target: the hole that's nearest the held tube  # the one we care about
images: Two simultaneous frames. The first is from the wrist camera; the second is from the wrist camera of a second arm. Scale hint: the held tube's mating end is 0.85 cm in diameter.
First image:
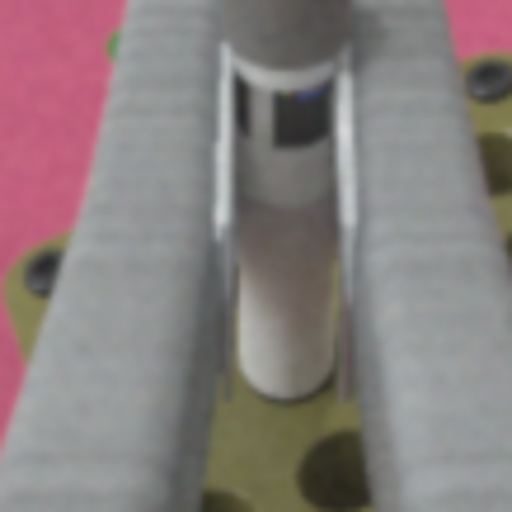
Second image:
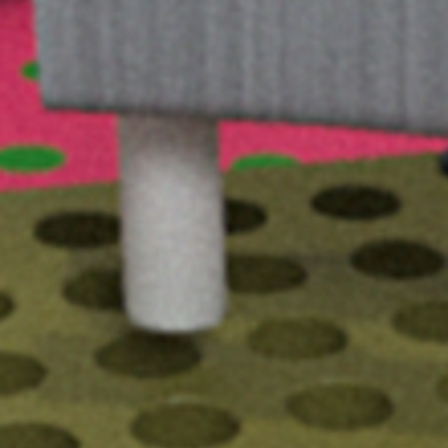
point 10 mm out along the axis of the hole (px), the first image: (272, 296)
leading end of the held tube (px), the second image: (176, 319)
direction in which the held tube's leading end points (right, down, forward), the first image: [0.00, 0.74, 0.67]
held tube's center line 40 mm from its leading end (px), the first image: (286, 40)
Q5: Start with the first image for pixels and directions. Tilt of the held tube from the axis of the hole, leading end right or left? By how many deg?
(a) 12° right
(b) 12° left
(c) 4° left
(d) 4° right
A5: b
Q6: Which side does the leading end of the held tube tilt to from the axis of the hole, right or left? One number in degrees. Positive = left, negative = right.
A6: 12
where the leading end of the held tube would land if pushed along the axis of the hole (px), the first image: (294, 387)
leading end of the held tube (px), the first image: (286, 364)
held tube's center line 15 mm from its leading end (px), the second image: (168, 140)
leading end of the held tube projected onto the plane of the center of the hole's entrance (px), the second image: (179, 355)
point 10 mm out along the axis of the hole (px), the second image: (138, 245)
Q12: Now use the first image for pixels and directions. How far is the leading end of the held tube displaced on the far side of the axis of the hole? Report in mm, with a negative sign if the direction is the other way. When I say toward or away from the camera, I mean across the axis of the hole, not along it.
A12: -2.6
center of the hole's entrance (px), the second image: (147, 353)
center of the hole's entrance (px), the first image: (295, 363)
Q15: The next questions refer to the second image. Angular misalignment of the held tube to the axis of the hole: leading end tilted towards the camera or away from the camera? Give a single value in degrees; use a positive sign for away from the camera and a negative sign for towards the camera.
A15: -12
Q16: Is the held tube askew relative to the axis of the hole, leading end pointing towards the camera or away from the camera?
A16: towards
